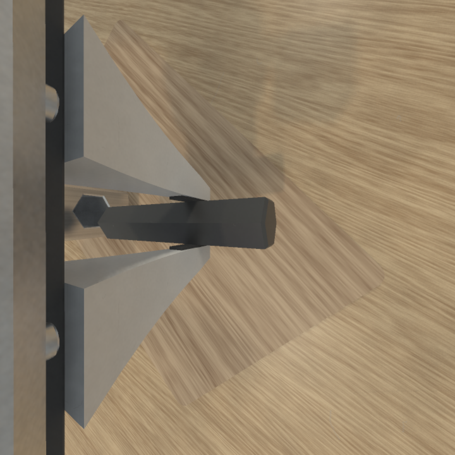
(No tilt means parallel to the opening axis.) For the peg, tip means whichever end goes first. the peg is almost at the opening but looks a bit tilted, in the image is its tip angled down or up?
its tip is angled down.

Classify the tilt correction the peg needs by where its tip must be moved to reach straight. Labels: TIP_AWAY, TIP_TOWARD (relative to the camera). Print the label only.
TIP_TOWARD

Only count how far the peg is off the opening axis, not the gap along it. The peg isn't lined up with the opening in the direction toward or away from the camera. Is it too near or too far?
Too near

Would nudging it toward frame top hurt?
No

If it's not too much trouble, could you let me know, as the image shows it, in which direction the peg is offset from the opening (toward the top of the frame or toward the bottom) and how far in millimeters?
Toward the bottom of the frame, 7.5 mm

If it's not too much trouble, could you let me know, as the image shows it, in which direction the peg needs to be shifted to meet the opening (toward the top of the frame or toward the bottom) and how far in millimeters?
Toward the top of the frame, 7.5 mm
